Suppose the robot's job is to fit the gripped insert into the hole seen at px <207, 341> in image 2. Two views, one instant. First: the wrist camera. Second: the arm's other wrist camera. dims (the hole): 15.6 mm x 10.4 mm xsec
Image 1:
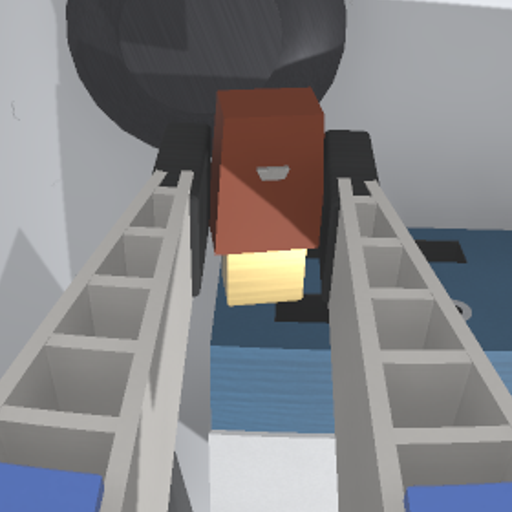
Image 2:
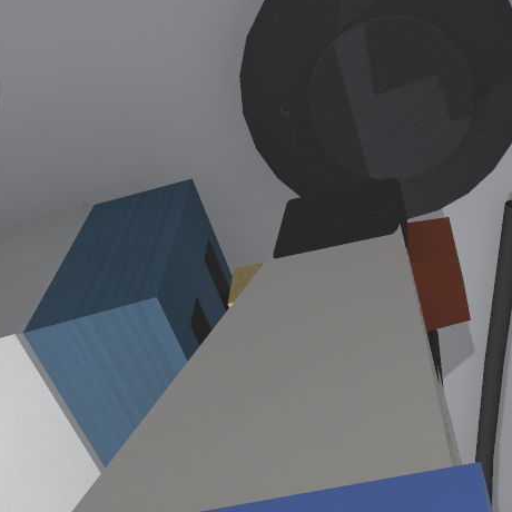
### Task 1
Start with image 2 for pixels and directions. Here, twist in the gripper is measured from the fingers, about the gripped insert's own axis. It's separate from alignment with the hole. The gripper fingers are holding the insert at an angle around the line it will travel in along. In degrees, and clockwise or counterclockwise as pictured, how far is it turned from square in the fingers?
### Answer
11 degrees, counterclockwise
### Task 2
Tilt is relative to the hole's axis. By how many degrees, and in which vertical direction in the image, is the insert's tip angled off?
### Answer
4° up
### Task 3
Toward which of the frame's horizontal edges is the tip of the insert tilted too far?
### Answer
Toward the top edge
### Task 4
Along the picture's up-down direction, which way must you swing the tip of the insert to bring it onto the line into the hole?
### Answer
Downward
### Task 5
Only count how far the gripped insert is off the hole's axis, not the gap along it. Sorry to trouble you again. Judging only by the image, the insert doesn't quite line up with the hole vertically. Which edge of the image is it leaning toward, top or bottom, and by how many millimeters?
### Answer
Top, 3.5 mm
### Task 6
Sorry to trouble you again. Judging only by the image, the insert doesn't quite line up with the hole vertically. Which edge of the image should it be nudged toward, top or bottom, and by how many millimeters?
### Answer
Bottom, 3.5 mm
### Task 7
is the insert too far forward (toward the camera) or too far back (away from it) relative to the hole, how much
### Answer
too far forward, 15.3 mm
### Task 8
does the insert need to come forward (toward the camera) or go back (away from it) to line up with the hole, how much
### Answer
back, 15.3 mm
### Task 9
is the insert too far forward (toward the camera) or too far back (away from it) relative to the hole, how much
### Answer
too far forward, 15.3 mm
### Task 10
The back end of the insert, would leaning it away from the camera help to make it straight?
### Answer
Yes
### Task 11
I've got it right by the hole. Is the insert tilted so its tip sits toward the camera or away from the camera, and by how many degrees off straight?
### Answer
Tip away from the camera, 6°
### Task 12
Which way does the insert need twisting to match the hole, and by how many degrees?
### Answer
Clockwise, 11°
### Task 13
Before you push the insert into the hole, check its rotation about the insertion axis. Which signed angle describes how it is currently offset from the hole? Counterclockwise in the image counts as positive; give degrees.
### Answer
+11°
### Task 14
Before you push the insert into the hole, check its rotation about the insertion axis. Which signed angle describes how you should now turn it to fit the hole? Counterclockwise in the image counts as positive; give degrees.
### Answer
-11°
